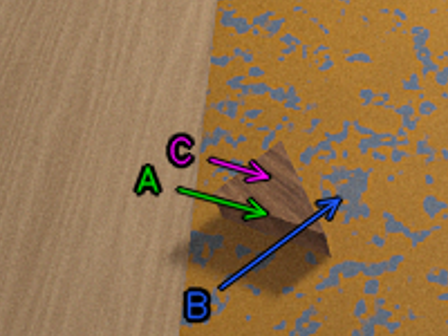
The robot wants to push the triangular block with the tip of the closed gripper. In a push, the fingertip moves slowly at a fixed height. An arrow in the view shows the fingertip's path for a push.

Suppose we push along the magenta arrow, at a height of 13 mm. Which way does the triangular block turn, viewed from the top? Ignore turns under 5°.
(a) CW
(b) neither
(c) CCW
a
